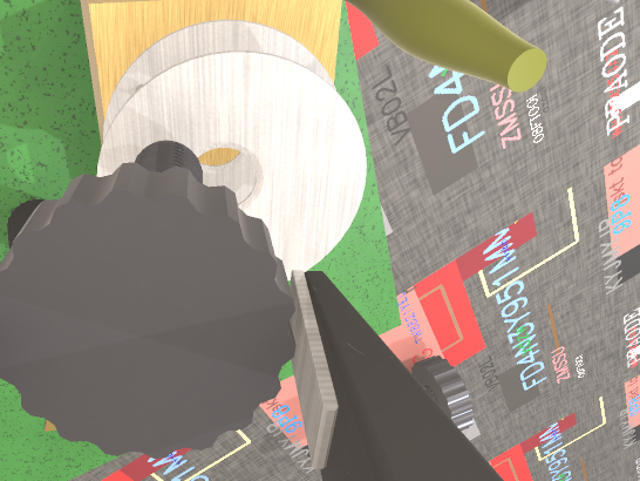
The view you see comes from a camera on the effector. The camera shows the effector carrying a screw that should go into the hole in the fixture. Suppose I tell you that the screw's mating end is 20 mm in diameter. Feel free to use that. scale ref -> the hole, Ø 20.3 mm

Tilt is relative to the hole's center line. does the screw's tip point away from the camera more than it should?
yes
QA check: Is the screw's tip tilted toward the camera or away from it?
The tip is tilted 11° away from the camera.
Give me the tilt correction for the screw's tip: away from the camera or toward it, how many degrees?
Toward the camera, 11°
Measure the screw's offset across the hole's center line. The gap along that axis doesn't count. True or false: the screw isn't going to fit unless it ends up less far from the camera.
False
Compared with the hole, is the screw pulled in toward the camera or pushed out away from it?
Pulled in
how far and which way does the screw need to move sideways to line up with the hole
15 mm right
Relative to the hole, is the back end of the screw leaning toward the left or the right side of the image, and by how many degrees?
Toward the left side, 2 degrees
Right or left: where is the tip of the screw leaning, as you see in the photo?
right
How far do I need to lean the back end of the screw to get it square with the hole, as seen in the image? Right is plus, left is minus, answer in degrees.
2°
